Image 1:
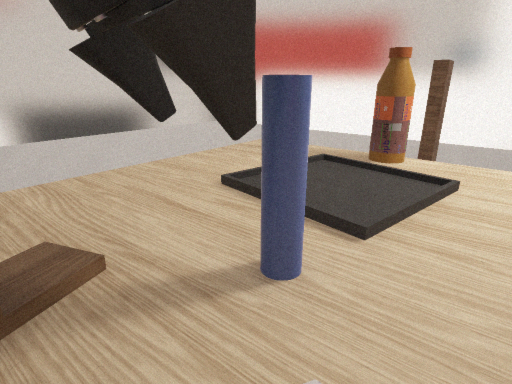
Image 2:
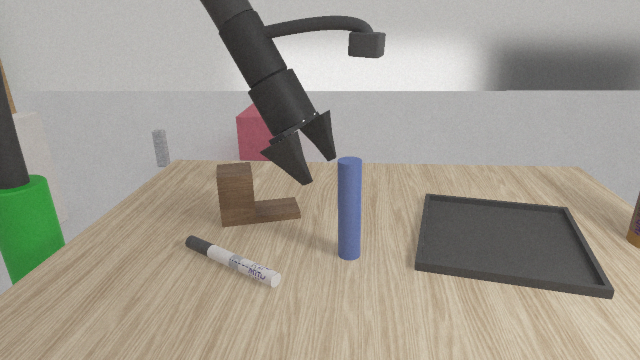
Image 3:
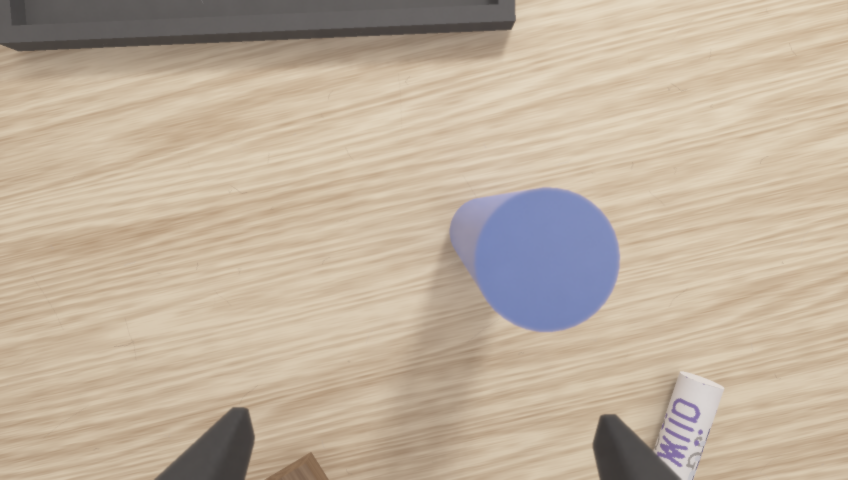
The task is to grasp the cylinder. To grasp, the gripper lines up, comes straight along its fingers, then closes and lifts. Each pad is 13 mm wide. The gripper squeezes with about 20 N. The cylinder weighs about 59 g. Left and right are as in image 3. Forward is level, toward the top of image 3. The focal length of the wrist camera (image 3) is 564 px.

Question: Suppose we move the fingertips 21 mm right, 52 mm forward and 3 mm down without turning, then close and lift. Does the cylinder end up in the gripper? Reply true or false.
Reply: true

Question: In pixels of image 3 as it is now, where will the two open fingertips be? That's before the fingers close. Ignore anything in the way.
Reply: [344, 200] and [689, 206]

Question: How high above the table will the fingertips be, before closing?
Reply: 90 mm
